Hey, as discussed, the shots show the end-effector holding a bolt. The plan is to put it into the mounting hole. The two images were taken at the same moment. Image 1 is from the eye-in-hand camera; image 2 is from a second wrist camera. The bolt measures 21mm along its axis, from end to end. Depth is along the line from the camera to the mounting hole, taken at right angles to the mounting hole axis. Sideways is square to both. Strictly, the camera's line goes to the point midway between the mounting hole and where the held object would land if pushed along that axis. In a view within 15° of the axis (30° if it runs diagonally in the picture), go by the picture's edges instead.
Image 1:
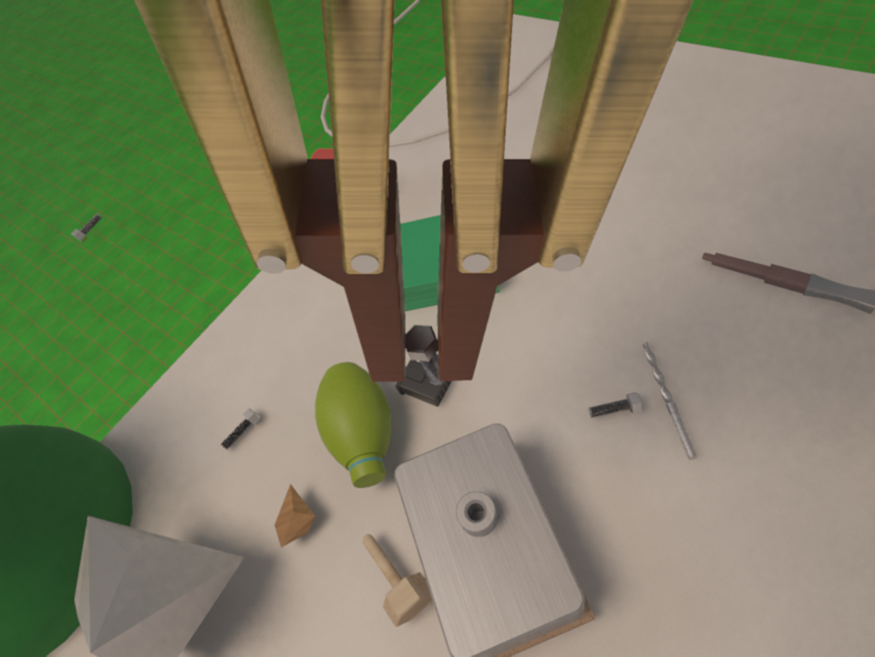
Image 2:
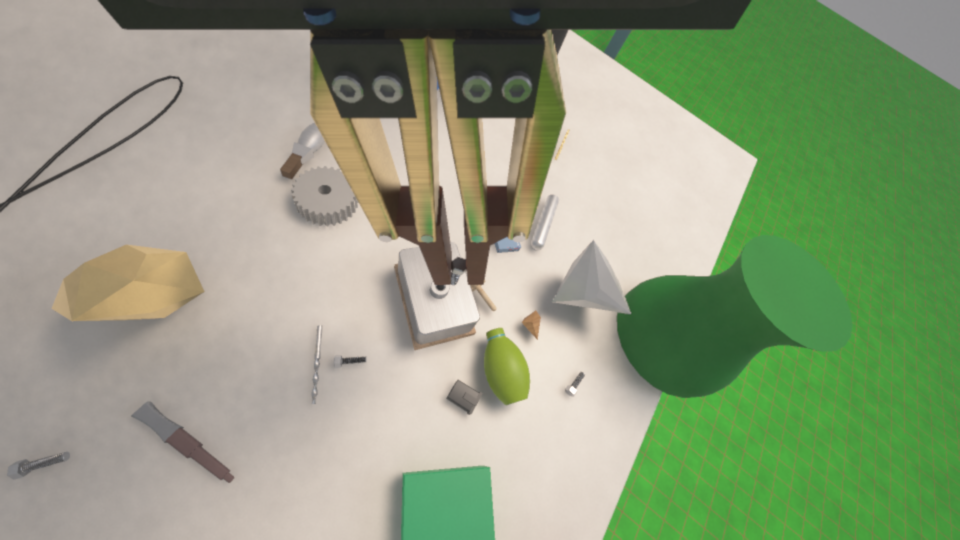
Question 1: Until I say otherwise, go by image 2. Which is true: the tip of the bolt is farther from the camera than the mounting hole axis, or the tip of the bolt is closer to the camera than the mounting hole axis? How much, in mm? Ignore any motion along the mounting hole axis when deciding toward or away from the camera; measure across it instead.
21 mm closer

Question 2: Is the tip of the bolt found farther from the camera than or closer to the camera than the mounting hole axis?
Closer
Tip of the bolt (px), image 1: (437, 377)
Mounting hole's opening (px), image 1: (475, 511)
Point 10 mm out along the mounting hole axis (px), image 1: (470, 503)
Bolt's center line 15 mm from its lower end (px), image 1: (425, 350)
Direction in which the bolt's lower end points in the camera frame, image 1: [0.21, 0.52, 0.83]
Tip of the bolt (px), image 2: (452, 281)
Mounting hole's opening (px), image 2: (440, 286)
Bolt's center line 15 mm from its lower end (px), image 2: (458, 269)
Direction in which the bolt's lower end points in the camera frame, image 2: [-0.23, 0.43, 0.87]
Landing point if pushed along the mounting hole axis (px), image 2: (438, 315)
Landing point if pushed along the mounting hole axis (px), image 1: (471, 448)
